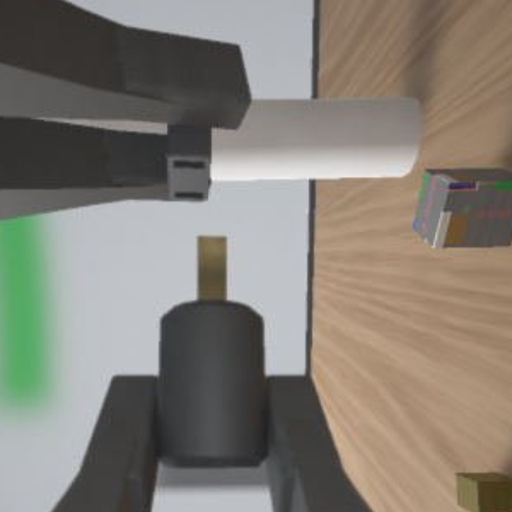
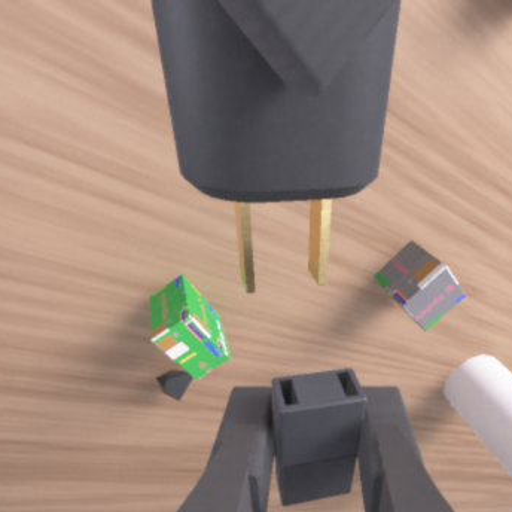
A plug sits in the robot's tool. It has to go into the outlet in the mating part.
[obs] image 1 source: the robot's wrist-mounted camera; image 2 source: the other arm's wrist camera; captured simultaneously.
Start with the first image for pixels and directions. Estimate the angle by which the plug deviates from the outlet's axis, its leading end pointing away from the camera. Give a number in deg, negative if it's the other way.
0.0

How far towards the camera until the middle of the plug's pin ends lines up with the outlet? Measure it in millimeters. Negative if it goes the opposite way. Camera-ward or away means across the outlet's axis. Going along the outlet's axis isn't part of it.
-6.0

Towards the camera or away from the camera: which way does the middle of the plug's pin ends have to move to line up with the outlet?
Away

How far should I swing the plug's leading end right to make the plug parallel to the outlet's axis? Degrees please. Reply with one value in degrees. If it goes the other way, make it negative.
0.0

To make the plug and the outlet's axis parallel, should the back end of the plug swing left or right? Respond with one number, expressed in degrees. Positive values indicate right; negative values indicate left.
0.0

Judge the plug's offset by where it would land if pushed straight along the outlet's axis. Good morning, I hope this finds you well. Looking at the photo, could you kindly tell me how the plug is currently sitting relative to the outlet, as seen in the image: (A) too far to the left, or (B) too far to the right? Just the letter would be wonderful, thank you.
B

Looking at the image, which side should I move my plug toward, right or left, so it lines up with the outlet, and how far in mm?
Left, 5.6 mm
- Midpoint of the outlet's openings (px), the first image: [189, 180]
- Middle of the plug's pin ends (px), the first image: [211, 250]
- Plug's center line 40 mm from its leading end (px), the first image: [212, 426]
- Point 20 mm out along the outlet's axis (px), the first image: [188, 253]
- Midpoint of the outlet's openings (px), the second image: [318, 387]
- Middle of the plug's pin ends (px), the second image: [283, 282]
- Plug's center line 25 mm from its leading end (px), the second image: [280, 119]
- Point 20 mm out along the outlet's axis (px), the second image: [323, 304]
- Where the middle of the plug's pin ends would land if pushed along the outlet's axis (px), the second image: [284, 374]
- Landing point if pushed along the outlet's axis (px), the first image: [211, 166]
